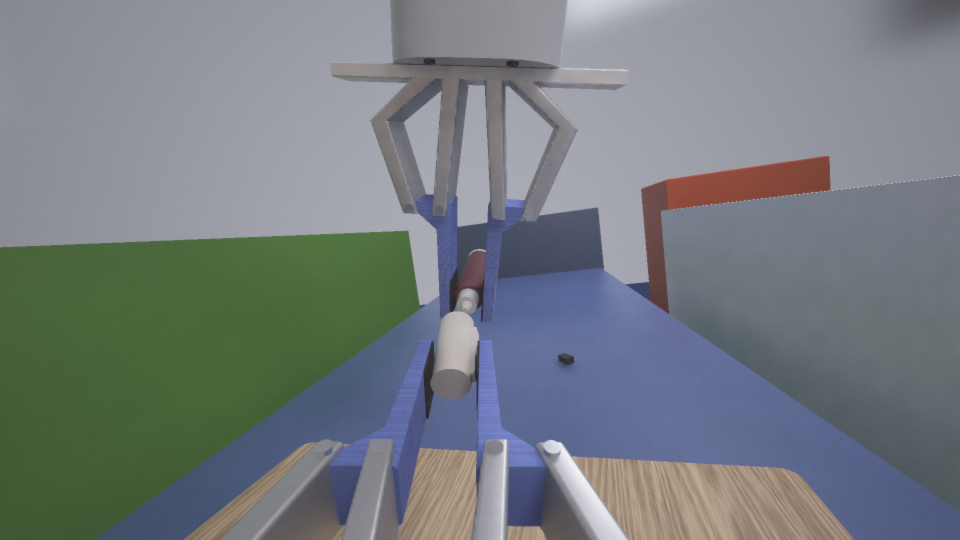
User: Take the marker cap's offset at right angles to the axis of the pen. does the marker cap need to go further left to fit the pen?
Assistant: no

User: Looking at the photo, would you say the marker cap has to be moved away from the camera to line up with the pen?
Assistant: No

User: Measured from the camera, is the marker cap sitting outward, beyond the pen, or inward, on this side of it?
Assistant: Outward

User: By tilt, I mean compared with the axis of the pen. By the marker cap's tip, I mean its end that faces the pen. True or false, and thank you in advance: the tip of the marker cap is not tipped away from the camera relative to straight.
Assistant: True

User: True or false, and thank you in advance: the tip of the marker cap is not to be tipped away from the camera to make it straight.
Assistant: False

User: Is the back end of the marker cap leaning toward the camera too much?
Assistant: No

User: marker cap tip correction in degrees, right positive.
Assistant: 6

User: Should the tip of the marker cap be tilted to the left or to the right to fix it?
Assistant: The tip should be tilted to the right.
